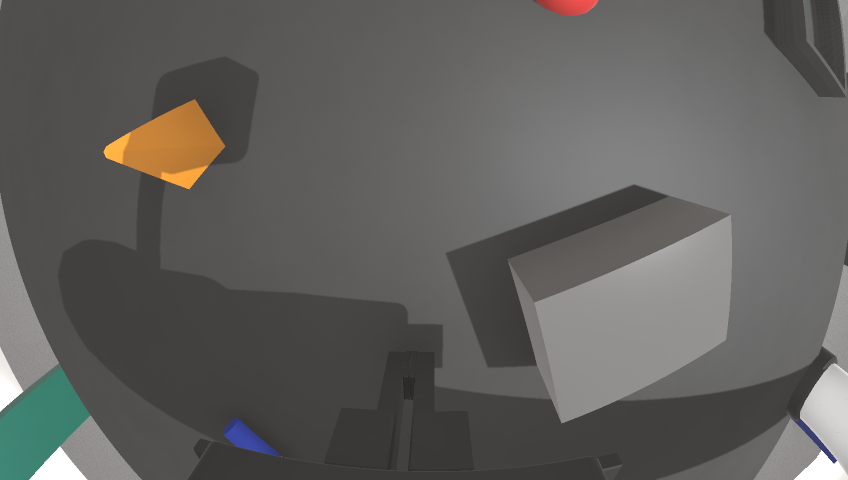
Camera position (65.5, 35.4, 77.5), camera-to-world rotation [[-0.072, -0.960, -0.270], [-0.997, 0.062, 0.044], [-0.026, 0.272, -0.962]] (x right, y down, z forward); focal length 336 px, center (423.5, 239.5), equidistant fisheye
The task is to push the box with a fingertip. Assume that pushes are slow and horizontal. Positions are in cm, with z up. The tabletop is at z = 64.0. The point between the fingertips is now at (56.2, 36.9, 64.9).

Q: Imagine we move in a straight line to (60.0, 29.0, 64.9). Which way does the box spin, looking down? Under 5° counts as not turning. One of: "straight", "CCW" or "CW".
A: CW

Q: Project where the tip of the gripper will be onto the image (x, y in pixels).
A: (586, 274)

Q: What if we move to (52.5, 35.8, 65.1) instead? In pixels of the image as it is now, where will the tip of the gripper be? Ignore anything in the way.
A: (439, 418)

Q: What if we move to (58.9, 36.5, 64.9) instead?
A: (417, 311)

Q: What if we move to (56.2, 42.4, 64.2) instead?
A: (305, 353)

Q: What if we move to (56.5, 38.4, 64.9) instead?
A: (379, 357)
